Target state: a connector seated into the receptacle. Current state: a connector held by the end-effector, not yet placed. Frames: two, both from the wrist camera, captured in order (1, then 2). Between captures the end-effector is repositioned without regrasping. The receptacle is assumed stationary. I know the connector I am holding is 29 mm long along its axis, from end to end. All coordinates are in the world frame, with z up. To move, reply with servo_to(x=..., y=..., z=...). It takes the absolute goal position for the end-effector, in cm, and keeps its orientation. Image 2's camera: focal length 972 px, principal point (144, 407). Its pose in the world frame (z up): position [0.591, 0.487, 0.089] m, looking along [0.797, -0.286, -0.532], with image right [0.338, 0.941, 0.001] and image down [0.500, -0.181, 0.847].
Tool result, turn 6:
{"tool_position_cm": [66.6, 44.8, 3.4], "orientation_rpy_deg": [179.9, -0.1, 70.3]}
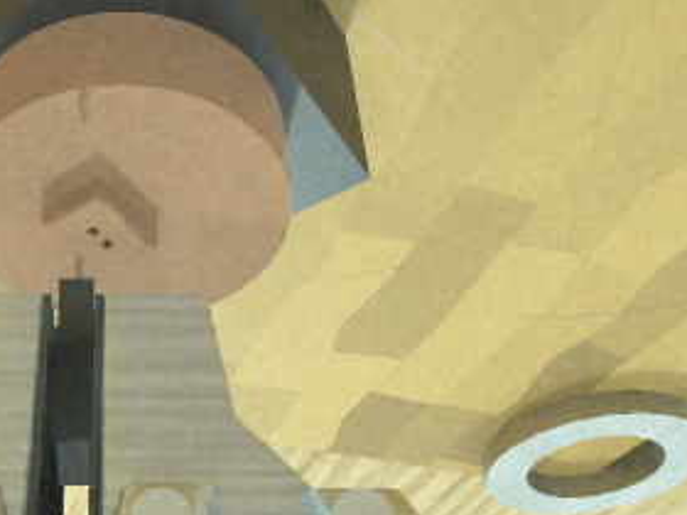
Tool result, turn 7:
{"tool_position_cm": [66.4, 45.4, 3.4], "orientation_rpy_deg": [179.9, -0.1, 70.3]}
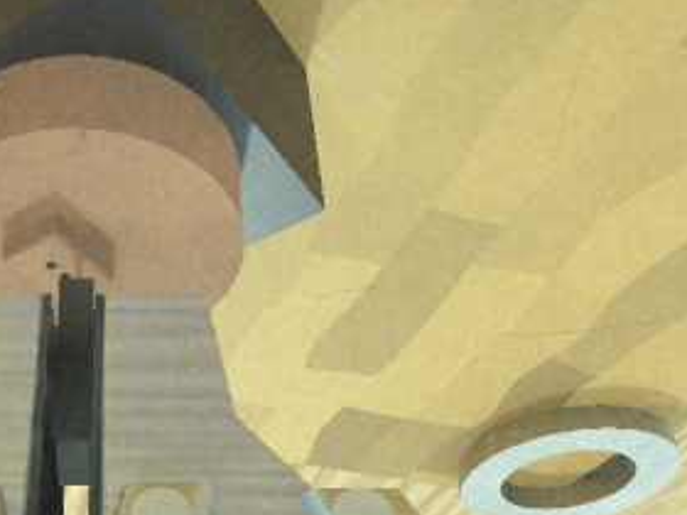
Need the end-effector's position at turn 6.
[66.6, 44.8, 3.4]
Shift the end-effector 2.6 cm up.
servo_to(x=66.4, y=45.4, z=6.0)
